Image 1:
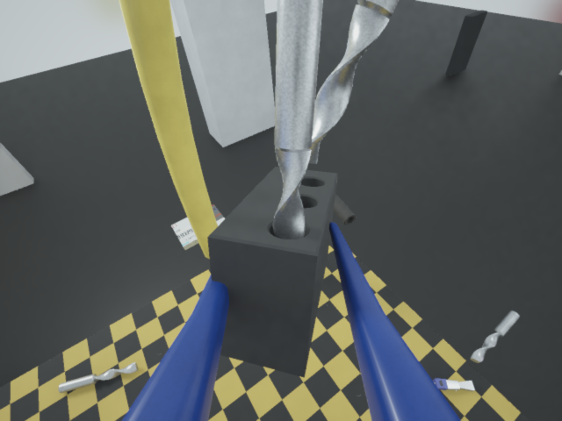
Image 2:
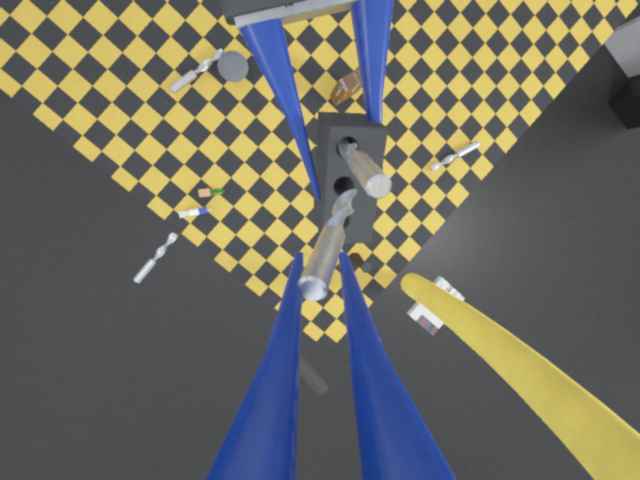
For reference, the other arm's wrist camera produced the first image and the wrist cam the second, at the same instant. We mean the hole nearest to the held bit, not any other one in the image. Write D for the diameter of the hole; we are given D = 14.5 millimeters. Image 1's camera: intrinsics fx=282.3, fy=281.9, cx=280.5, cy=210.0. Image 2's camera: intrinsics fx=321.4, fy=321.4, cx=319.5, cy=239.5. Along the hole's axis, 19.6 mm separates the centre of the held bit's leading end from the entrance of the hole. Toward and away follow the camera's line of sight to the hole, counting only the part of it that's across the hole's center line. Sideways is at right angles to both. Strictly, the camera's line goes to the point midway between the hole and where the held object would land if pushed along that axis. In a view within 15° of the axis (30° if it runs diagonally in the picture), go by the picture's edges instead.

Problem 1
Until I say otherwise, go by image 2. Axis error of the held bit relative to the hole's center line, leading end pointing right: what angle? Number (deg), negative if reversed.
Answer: +18
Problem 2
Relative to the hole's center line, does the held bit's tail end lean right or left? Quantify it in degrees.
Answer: left, 18°
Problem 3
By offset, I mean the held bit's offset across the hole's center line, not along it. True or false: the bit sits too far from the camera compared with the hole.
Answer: False
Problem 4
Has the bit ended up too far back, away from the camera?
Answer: No
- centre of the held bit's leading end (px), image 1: [305, 159]
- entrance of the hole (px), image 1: [302, 200]
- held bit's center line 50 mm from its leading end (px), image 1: [365, 28]
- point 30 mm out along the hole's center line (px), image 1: [306, 133]
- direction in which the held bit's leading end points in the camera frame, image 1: [-0.37, 0.81, 0.46]
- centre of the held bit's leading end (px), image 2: [349, 194]
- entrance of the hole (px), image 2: [343, 186]
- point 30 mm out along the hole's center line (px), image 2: [352, 203]
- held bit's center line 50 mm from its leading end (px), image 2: [334, 230]
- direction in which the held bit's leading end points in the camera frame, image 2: [0.22, -0.49, 0.84]
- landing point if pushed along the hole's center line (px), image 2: [343, 184]
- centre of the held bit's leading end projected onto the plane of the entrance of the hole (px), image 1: [302, 202]
